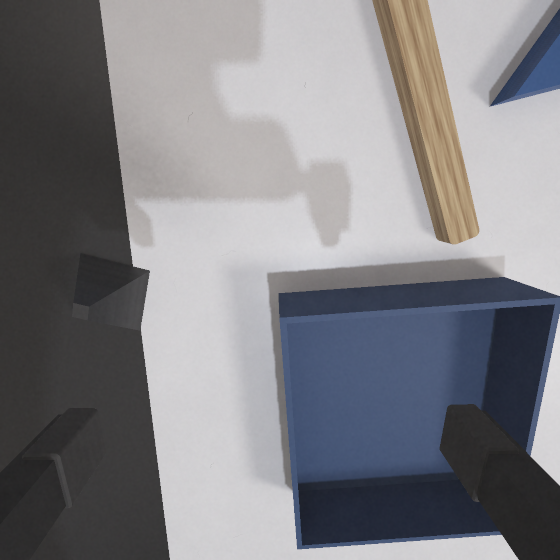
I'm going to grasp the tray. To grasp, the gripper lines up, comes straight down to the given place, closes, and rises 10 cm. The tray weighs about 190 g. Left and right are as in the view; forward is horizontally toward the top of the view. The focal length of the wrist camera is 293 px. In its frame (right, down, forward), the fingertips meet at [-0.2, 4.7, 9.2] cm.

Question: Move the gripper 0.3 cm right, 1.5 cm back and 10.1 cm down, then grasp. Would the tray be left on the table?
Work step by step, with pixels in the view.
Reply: Open fingertips: [198, 331] and [359, 330]
Their height above the table: 2.7 cm
Way in: clear.
The fingers overlap it by 1.9 cm from their tips.
Width at the pads: 0.4 cm
Once gripped, the pads press on it head-on.
Weight: about 190 g
Center of mass: [394, 407], 11.2 cm horizontally from the middle of where it's gripped
The pads can hold that.
Answer: No
